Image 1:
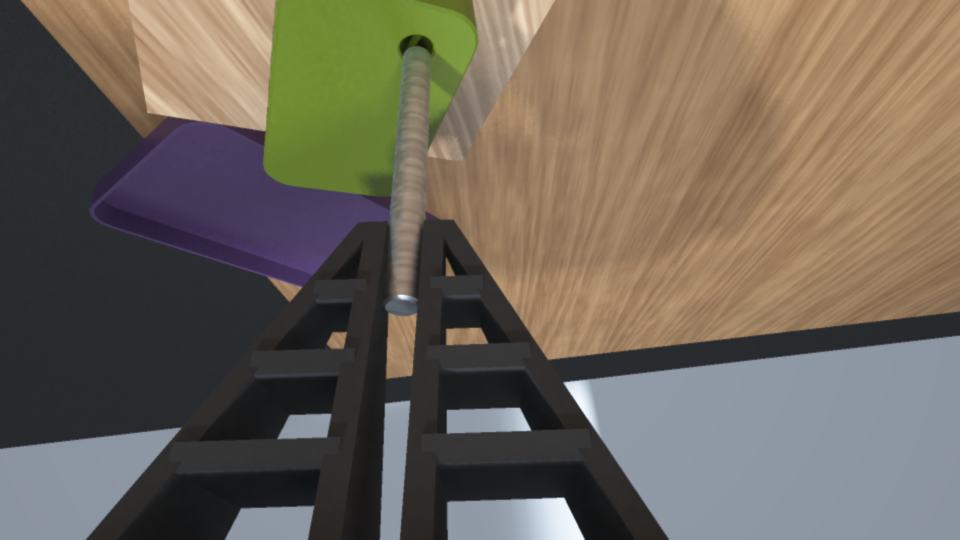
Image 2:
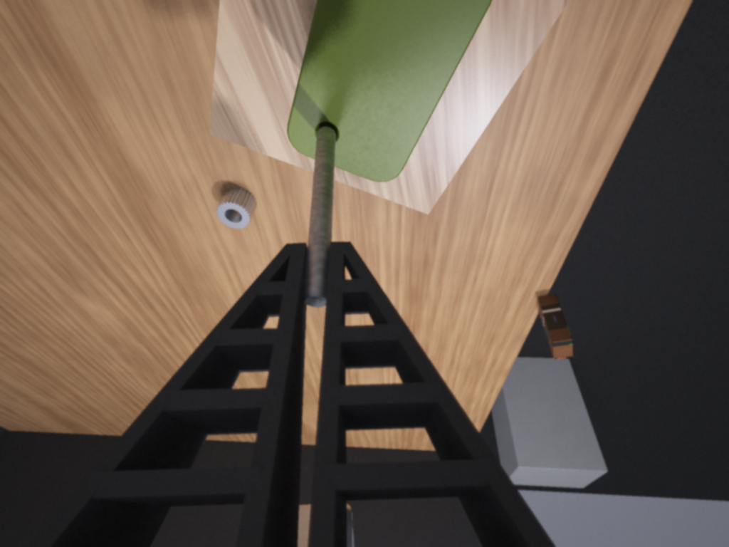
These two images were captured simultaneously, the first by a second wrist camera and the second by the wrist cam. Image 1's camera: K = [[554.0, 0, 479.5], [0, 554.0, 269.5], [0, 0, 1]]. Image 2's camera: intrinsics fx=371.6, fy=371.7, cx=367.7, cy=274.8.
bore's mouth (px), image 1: [416, 49]
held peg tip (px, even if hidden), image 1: [417, 57]
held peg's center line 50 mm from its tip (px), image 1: [405, 250]
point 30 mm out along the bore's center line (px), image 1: [426, 166]
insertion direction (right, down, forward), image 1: [-0.11, -0.89, 0.43]
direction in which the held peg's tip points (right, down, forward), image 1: [-0.03, -0.83, 0.56]
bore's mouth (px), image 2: [327, 133]
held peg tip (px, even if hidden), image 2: [326, 134]
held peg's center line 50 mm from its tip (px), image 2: [318, 263]
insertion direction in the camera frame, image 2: [0.06, -0.73, 0.68]
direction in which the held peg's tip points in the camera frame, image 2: [-0.03, -0.83, 0.56]
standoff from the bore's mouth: 1.7 mm
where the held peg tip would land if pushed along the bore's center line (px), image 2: [327, 131]
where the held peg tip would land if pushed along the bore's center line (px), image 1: [416, 51]
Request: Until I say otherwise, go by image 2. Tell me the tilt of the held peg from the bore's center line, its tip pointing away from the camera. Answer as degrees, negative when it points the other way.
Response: -6
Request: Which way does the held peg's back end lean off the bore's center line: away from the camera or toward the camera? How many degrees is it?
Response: away, 6°
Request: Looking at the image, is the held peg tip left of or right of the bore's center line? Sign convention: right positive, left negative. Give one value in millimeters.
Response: -0.2
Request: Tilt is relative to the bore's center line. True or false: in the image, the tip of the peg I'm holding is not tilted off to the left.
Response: False
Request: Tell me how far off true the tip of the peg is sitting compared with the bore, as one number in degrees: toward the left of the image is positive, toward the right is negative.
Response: 7°
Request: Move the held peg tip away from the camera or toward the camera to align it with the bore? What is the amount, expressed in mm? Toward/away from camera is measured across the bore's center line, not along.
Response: away, 0.5 mm
